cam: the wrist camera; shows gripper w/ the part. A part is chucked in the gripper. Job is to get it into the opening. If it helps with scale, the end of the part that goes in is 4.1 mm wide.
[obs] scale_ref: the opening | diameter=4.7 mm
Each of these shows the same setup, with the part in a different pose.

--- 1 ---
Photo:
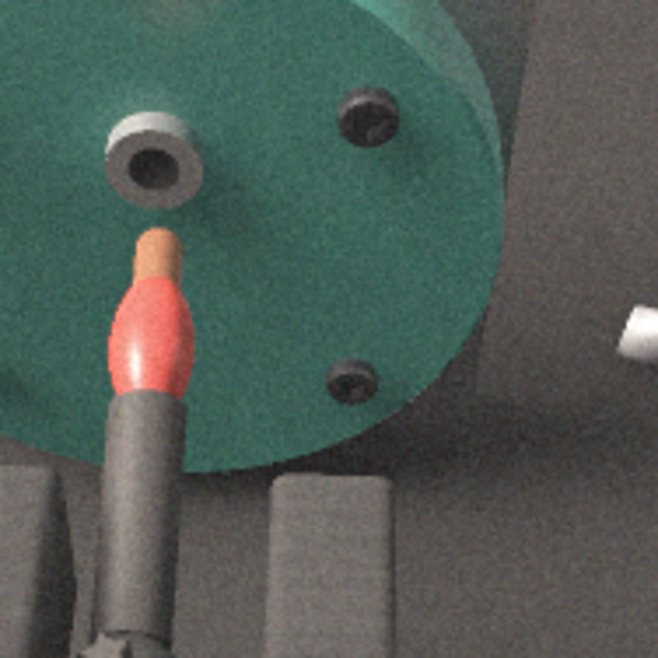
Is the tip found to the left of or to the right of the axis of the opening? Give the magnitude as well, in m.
0.0012 m right
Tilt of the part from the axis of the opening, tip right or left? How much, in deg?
1 degree left
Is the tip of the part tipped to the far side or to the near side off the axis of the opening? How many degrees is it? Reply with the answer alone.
9 degrees to the near side
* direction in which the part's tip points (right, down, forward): [0.04, -0.93, 0.35]
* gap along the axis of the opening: 0.0101 m

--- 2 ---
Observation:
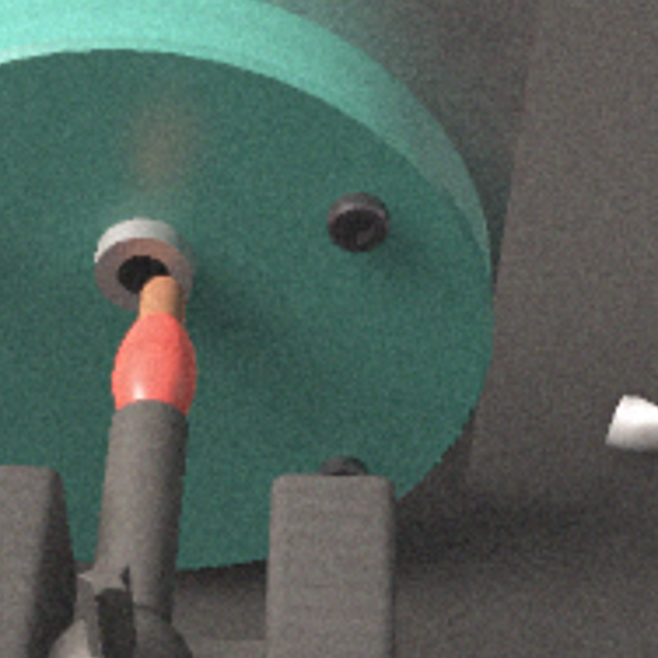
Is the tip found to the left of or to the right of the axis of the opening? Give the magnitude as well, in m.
0.0020 m right
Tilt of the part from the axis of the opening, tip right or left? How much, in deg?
1 degree right
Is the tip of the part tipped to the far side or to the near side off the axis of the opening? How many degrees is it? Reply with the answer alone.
2 degrees to the far side
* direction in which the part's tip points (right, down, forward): [0.04, -0.83, 0.56]
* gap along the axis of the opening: 0.0009 m
